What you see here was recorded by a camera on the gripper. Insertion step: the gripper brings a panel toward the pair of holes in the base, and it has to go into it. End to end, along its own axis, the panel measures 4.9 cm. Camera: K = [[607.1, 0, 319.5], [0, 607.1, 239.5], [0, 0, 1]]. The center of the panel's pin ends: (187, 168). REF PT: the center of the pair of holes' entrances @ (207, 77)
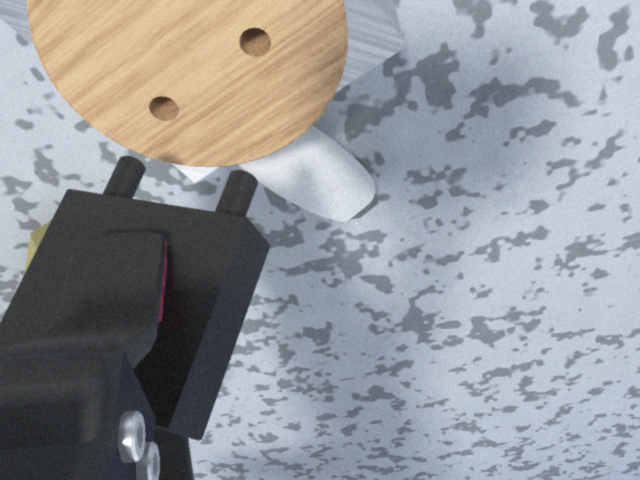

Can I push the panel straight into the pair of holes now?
Not yet. Swing the panel's rear end 13° right and 27° towards the camera, pivoting on its leading end. Turn it 21° counterclockwise, as seen from its rear end. Move the panel 0.0014 m right and 0.0081 m towards the camera. Then push it straight in.
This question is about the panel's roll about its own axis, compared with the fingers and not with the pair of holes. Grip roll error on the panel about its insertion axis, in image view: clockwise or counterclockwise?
counterclockwise
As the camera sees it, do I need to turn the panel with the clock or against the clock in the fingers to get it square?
with
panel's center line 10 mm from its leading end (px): (168, 211)
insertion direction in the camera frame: [-0.05, -0.72, 0.69]
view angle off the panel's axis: 68°
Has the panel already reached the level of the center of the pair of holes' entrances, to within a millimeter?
no
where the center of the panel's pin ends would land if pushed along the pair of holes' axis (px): (196, 106)
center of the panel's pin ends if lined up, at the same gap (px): (199, 137)
